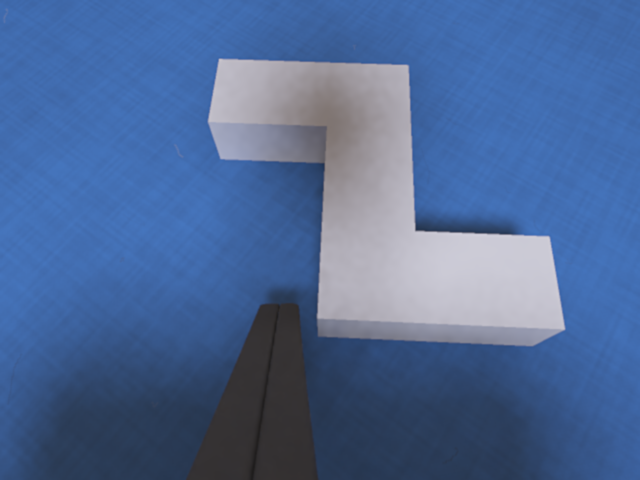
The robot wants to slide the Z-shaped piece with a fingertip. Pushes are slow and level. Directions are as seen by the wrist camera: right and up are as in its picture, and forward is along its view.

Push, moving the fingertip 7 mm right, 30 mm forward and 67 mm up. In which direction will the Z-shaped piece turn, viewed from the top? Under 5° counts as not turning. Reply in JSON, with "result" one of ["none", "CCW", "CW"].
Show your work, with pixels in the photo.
The push goes from [280, 309] to [310, 83].
In the photo, it goes mostly up.
The center of mass is at [365, 193].
The push's line passes left of the center of mass.
Pushing up, left of the center of mass, turns it clockwise.
Answer: {"result": "CW"}
